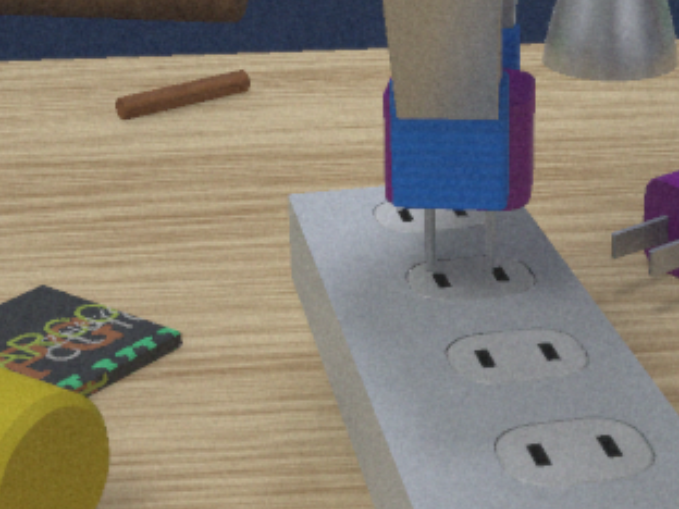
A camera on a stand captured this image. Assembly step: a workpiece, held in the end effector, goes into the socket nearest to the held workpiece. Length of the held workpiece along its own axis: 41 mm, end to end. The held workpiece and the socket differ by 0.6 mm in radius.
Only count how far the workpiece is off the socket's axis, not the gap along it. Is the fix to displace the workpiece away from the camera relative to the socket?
No

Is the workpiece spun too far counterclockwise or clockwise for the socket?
Clockwise

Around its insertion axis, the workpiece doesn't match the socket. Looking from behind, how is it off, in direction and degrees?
Clockwise by 19°

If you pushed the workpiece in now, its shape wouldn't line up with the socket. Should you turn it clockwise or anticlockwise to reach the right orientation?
Turn it anticlockwise.

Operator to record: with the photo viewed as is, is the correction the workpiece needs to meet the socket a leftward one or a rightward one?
Rightward

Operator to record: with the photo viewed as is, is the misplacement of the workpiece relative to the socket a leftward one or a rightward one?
Leftward

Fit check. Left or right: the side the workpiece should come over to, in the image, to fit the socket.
Right
